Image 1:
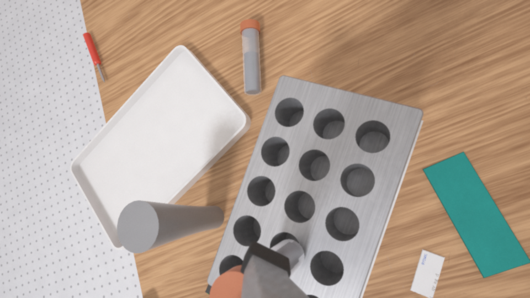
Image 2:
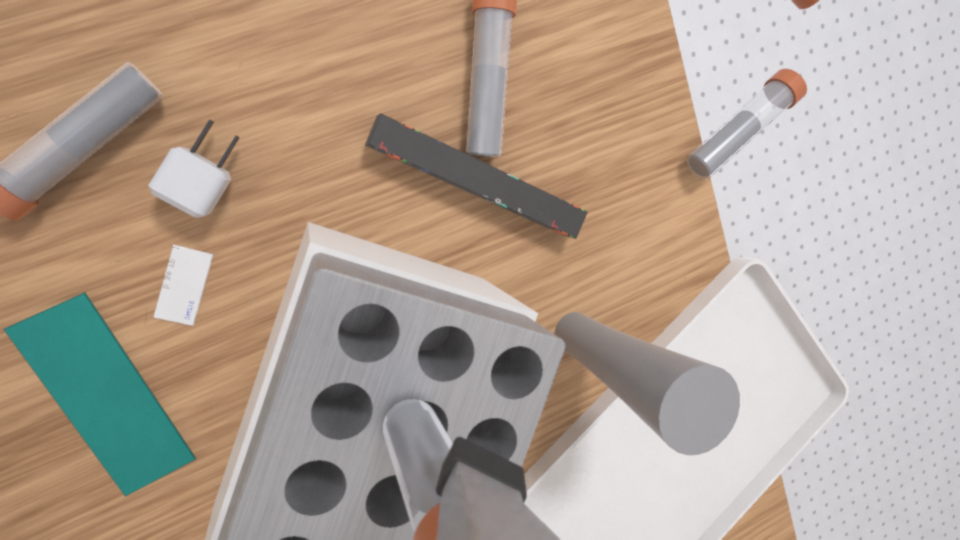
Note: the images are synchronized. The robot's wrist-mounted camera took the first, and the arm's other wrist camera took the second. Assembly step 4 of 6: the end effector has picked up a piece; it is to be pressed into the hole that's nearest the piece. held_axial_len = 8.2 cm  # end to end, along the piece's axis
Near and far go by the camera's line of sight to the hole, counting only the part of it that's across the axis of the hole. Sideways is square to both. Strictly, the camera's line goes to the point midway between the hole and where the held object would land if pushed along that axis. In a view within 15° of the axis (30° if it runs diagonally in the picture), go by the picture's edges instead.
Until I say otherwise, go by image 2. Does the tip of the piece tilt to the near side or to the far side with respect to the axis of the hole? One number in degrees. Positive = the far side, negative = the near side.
3

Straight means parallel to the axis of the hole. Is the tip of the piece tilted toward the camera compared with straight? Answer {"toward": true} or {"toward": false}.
{"toward": false}

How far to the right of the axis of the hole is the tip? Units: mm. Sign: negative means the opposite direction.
-2.8

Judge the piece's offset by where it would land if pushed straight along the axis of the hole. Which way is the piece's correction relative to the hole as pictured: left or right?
Right

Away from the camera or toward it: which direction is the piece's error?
Toward the camera.

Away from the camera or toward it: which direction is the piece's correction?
Away from the camera.

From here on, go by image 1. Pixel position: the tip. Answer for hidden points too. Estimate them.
[290, 254]

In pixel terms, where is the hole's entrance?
[284, 248]

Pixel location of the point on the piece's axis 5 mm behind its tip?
[287, 256]

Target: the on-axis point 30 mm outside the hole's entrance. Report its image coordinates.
[269, 256]

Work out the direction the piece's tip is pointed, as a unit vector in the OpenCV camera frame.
[0.33, 0.09, 0.94]

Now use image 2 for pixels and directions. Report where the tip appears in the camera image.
[409, 424]

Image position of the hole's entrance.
[420, 428]

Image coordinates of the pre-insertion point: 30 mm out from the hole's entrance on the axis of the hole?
[438, 470]

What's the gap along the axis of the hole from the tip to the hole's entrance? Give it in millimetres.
2.1 mm

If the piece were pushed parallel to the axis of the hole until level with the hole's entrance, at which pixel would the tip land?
[408, 421]

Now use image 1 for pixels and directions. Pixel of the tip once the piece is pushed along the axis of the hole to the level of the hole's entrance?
[290, 253]

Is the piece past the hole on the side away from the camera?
No

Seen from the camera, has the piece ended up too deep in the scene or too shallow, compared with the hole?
Too shallow
